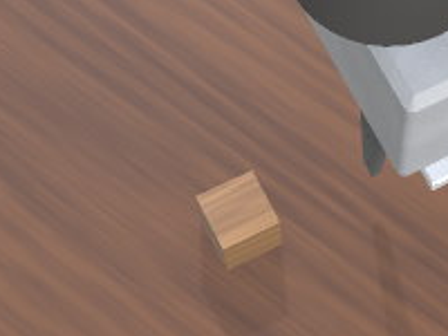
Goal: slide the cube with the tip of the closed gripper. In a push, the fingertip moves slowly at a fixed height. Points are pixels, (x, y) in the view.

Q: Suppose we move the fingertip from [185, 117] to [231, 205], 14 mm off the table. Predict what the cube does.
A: It slides along with almost no turn.
